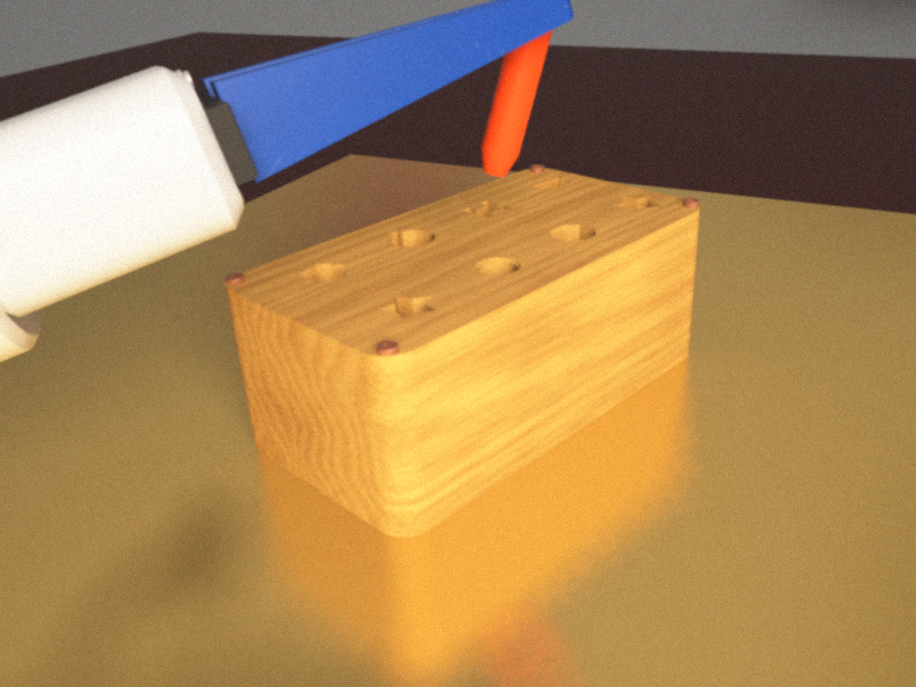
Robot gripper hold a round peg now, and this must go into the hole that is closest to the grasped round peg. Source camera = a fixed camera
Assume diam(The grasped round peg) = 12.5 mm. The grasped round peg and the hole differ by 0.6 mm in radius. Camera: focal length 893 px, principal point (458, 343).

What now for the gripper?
Swing the round peg's top 16° left and 3° toward the camera, pivoting on its lower end. Then guide it straight in.
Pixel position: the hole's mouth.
(497, 266)
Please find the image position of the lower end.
(494, 173)
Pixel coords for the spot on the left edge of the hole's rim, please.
(478, 266)
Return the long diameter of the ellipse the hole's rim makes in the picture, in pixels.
39 px
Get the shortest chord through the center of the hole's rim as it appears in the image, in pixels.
15 px
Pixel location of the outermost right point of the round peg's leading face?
(505, 175)
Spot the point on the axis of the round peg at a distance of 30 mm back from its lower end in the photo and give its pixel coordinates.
(518, 81)
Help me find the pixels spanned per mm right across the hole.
2.9
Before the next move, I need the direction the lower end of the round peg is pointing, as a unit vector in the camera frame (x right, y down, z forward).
[-0.24, 0.88, 0.41]
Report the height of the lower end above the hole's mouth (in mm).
33.2 mm
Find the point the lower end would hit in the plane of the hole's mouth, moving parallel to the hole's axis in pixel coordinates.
(496, 266)
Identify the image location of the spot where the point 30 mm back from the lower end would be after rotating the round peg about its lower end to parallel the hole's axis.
(491, 79)
